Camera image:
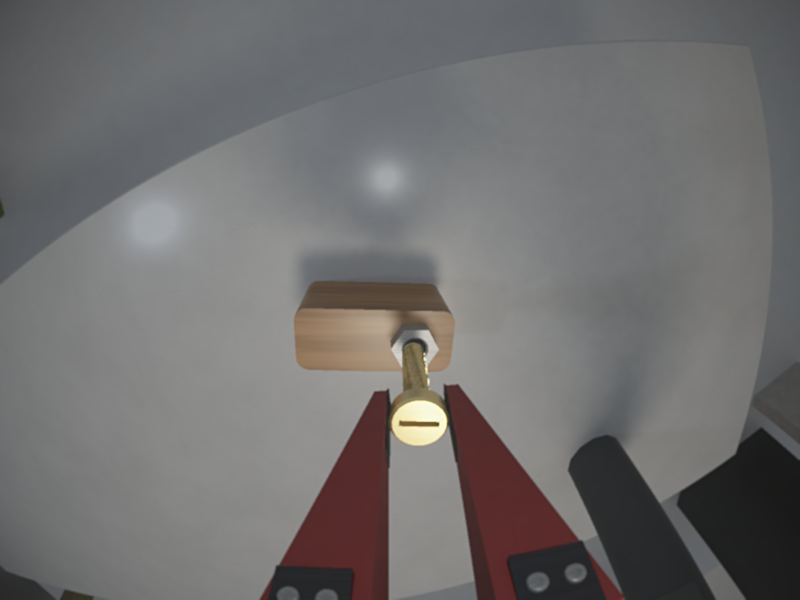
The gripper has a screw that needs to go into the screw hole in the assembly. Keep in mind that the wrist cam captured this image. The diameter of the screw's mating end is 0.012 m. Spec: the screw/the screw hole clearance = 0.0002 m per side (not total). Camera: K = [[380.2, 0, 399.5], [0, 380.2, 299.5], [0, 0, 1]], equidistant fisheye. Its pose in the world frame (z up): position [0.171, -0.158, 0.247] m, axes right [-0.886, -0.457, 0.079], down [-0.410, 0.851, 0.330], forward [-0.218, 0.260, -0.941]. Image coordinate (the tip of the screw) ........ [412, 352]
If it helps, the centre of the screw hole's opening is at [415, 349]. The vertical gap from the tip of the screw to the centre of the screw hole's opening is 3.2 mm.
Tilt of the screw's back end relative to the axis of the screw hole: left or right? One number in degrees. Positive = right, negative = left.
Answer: -3

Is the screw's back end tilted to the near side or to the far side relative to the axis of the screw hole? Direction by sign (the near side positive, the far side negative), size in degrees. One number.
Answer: 4

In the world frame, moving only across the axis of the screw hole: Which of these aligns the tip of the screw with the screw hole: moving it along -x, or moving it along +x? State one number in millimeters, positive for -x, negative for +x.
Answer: 1.4

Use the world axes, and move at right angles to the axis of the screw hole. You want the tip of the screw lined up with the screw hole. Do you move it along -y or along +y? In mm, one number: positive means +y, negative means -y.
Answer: -0.9

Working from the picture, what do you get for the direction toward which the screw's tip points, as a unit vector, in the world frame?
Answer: [-0.09, 0.02, -1.00]

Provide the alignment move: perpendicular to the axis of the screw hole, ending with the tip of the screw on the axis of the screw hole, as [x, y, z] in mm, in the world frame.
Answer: [-1.4, -0.9, 0.0]
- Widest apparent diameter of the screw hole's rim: 23 px
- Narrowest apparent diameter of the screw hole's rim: 20 px
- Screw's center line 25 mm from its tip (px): [414, 373]
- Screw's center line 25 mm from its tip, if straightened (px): [418, 376]
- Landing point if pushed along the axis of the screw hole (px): [412, 349]
